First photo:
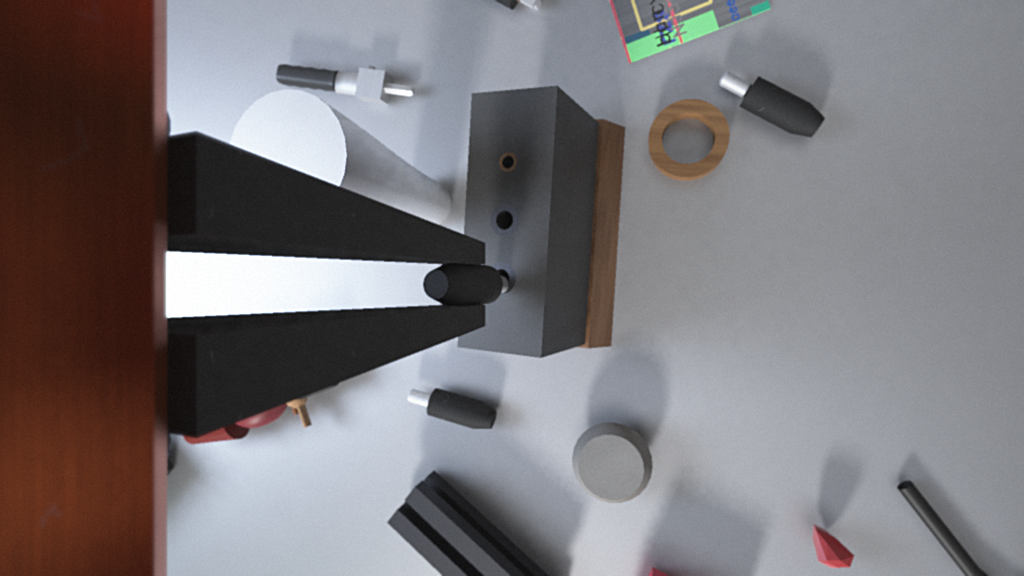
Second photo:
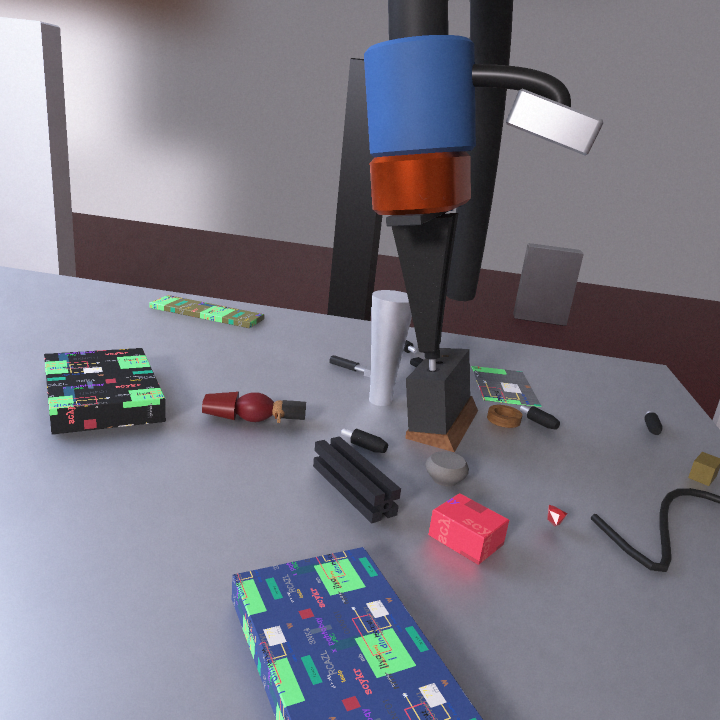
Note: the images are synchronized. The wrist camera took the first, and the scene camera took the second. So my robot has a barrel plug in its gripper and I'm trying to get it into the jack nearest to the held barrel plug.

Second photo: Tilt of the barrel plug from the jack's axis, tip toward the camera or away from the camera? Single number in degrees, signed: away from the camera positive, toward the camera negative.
0

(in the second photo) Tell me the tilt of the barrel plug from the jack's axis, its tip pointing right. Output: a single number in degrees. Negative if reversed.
0

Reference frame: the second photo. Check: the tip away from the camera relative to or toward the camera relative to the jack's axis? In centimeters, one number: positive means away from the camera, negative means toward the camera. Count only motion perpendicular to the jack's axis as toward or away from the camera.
-0.21
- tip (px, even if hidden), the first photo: x=501, y=284
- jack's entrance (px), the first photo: x=501, y=278
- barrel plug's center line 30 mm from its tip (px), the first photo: x=452, y=284
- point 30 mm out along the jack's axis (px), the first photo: x=452, y=276
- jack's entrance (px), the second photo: x=433, y=369
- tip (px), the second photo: x=432, y=370
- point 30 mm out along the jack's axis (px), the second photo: x=431, y=333
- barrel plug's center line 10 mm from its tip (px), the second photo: x=432, y=358
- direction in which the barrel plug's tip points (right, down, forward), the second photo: [0.07, 0.95, 0.31]
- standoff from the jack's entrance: 0.02 cm
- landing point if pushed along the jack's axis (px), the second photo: x=432, y=370
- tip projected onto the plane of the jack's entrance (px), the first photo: x=501, y=284
